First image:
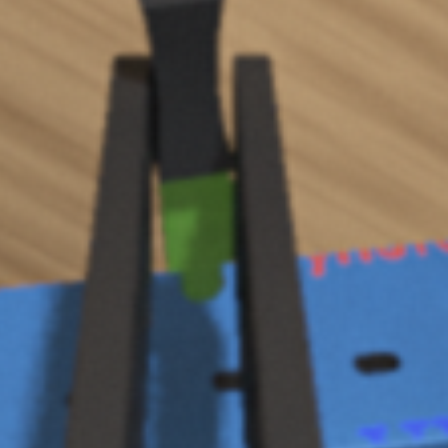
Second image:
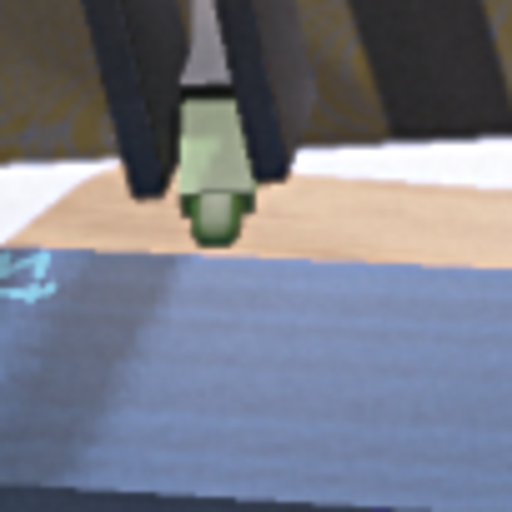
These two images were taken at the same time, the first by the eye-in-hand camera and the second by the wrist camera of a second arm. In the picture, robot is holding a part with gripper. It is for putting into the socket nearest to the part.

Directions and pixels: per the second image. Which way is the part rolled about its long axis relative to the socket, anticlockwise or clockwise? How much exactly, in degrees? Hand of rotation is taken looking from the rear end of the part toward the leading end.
1 deg clockwise

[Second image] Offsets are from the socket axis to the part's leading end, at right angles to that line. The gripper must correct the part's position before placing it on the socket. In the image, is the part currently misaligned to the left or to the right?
To the left

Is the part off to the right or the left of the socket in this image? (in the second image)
The left

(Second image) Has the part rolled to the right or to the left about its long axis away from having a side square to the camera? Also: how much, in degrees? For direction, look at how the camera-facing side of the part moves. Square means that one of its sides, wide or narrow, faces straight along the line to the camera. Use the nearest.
Unclear from this view: probably between 24 deg left and 6 deg right. A closer look or another angle would help.

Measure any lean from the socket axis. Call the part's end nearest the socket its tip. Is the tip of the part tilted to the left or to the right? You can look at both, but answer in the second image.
The tip is tilted to the right.

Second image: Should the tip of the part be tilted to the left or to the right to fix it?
The tip should be tilted to the left.

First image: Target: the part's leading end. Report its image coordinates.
[203, 295]

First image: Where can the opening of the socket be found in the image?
[236, 380]

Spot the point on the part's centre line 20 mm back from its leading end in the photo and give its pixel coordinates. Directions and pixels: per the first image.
[191, 159]

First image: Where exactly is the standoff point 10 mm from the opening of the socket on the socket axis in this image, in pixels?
[241, 319]

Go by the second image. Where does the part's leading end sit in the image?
[215, 242]

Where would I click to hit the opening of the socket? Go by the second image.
[244, 354]

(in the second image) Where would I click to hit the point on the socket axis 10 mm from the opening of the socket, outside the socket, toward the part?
[258, 280]

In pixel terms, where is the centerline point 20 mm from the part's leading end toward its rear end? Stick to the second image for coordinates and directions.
[221, 118]

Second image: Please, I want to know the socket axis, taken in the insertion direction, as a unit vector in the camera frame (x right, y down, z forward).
[-0.13, 0.66, -0.74]

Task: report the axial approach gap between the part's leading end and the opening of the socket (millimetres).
14.8

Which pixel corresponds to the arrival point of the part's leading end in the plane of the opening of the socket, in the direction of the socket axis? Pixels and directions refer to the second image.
[191, 348]

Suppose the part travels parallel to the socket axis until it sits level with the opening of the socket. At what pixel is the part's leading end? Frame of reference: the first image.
[197, 387]

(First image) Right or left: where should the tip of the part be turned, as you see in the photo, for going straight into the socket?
left

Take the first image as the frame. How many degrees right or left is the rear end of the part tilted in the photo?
6° left.

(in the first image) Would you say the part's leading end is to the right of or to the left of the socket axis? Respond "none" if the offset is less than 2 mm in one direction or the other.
Left
